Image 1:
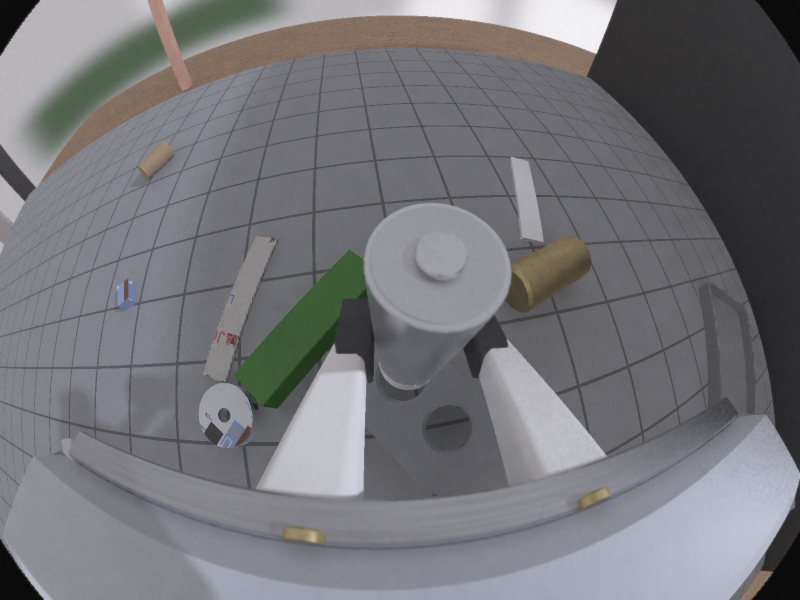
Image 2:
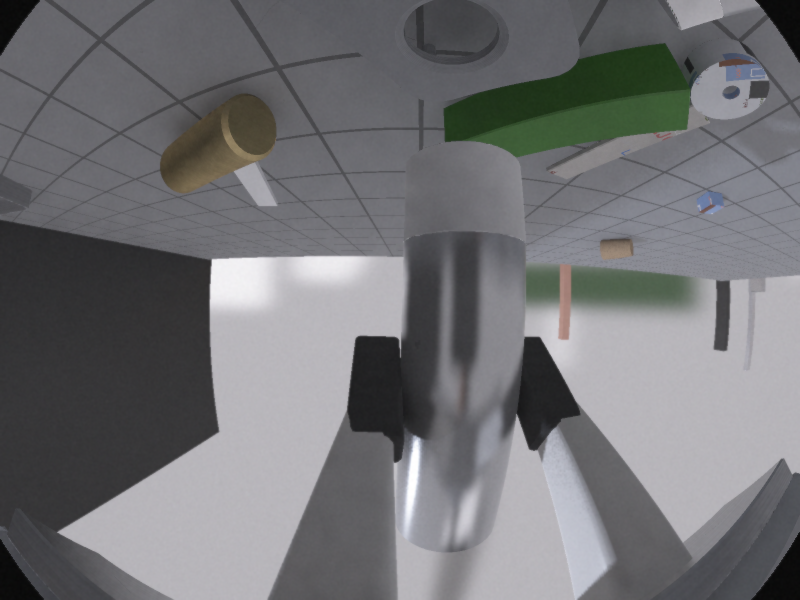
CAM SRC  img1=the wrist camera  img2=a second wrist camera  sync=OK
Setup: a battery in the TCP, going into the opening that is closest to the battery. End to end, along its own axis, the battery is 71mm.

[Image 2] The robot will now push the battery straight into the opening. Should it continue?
Yes. It's lined up and straight, so push it straight in.
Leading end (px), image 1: (408, 361)
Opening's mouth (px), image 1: (403, 377)
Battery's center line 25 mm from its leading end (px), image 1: (413, 343)
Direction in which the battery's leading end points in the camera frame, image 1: [-0.03, 0.41, 0.91]
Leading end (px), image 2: (462, 168)
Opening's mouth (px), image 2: (452, 38)
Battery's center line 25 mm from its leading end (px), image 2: (463, 306)
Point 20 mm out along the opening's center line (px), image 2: (458, 94)
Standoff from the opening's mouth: 38 mm
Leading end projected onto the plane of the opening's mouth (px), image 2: (452, 39)
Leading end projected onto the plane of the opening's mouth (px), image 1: (403, 376)
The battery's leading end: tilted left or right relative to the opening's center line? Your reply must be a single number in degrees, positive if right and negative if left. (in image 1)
0
